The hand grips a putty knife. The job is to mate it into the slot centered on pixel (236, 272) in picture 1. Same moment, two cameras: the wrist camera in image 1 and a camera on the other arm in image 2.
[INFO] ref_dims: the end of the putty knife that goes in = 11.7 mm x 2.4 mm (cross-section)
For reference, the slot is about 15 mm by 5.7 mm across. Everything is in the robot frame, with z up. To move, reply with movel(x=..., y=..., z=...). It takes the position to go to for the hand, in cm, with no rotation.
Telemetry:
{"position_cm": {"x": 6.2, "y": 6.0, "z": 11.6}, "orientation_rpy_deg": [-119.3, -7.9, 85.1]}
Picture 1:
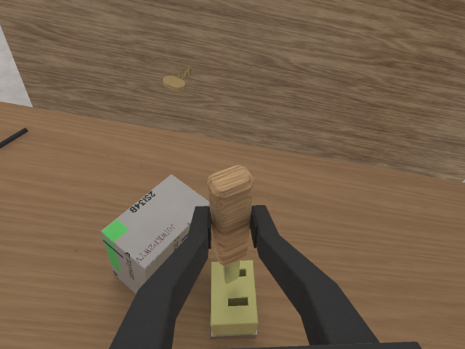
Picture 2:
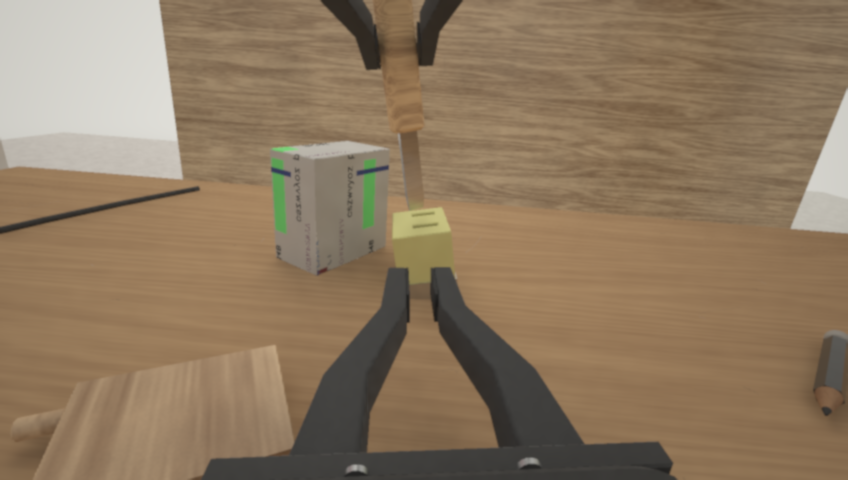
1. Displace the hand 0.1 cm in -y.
movel(x=6.2, y=5.9, z=11.6)
